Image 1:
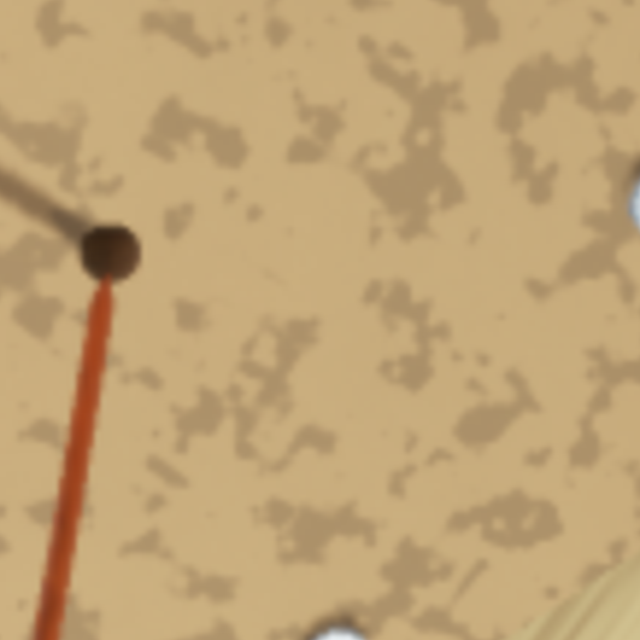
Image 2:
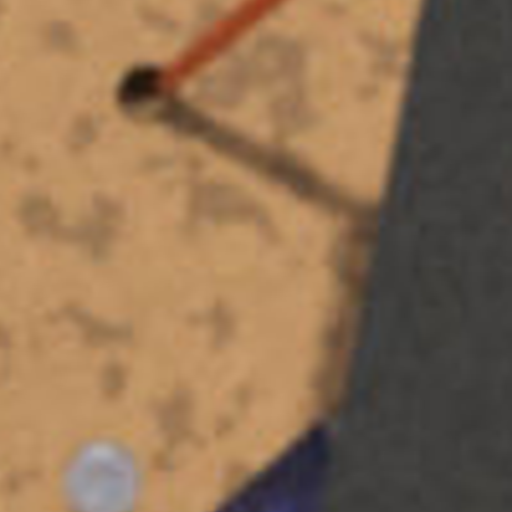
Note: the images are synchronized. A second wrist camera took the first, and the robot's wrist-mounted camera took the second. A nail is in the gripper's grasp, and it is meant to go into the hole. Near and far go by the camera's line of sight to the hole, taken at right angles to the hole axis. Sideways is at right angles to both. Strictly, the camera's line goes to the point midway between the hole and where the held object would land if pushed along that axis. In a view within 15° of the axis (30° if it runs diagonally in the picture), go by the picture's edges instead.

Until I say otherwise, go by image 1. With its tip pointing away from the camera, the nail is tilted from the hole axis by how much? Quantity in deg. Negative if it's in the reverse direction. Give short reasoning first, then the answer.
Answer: Tip at [106, 276]
30 mm back along its center line: [53, 597]
If it were straight, that would be at [175, 417]
The difference has a component of 136.3 px away from the camera
At about 14.78 px/mm, that's 136.3 / 14.78 = 9.2 mm
Its tail end leans asin(9.2 / 30) = 18° that way, so its tip points toward the camera
Final answer: -18
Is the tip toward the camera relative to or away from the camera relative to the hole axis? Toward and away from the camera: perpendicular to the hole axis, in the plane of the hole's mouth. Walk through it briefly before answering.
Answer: Image 1: tip at [106, 276], hole at [110, 253]
Image 2: tip at [158, 88], hole at [147, 94]
Let g be the gap along the axis, d the offset away from image 1's camera, and s the offset to the right in image 1
s ≈ -1.0 mm
In image 1 it looks 1.3 mm out along the axis: 0.31 g + 0.95 d + 0.01 s = 1.3
In image 2 it looks -0.1 mm out along the axis: 0.28 g - 0.96 d + 0.09 s = -0.1
Solving: g = 2.2 mm, d = 0.7 mm
Final answer: Away
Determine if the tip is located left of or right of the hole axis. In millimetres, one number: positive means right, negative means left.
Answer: -1.0
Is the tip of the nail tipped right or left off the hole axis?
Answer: Right
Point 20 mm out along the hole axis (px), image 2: [185, 176]
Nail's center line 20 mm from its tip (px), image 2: [250, 12]
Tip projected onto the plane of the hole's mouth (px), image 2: [154, 80]
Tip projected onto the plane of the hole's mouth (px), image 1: [102, 267]
